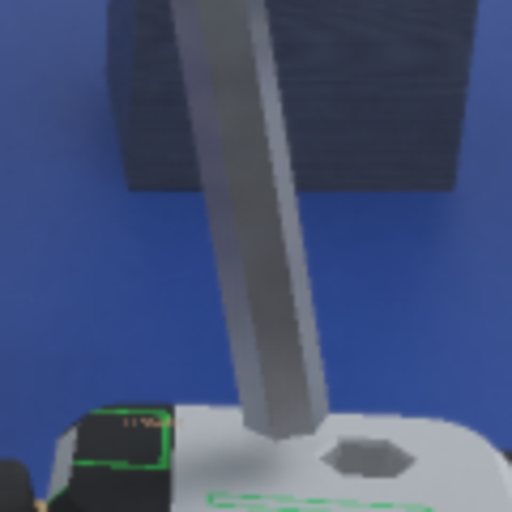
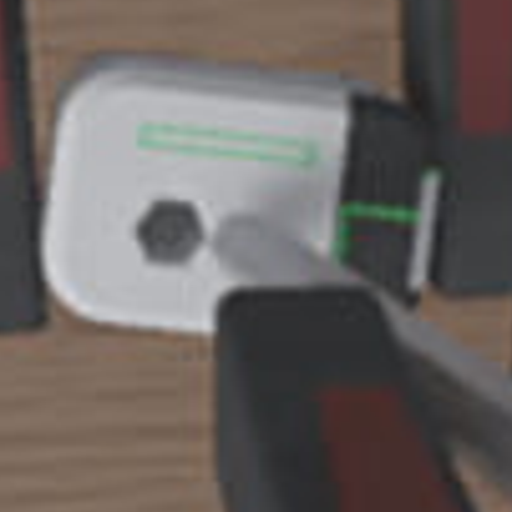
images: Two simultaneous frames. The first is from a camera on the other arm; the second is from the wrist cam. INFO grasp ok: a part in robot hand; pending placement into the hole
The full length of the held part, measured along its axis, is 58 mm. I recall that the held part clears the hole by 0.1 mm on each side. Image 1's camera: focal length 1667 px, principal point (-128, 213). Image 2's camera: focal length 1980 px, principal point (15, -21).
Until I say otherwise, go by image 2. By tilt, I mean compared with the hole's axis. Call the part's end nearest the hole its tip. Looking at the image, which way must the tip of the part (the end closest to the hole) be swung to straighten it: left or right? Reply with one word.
right
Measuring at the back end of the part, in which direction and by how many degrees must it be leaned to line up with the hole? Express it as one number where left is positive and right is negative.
+11°
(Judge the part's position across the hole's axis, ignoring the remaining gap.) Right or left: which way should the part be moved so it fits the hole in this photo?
left
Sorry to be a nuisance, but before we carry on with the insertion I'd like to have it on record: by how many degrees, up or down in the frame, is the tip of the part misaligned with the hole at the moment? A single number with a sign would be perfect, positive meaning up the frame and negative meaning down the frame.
+2°
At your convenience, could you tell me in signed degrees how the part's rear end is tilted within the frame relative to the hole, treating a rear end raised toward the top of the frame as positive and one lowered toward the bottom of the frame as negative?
-2°
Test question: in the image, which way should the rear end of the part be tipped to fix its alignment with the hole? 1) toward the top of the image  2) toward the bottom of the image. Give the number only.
1
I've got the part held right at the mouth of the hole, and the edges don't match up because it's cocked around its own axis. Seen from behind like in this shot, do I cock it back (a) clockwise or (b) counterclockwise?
a
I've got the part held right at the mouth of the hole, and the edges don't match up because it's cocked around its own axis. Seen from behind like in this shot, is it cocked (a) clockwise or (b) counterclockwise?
b
